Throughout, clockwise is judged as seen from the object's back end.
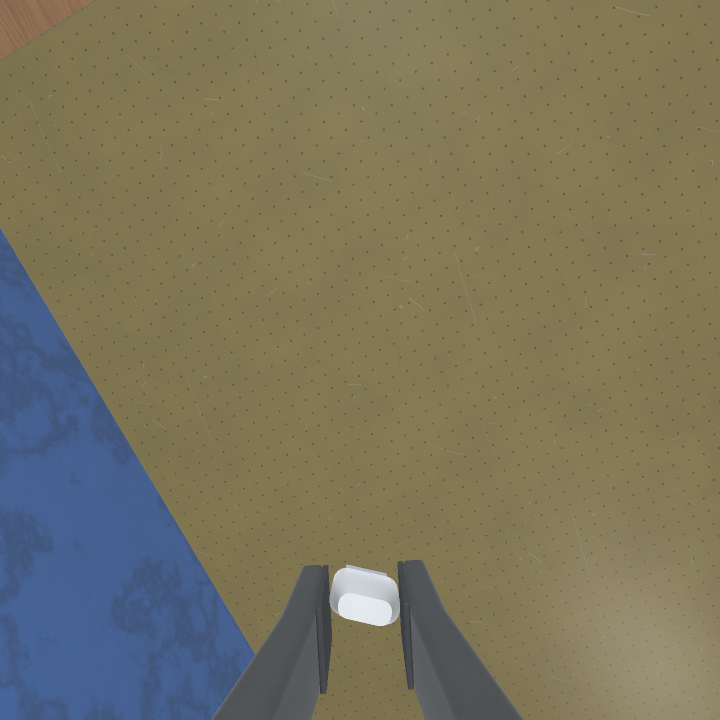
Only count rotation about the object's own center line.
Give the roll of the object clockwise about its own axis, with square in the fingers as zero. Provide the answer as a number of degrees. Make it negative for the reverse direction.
15
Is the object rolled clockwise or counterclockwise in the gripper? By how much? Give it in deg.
Clockwise, 15°
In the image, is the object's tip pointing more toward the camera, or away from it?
Away
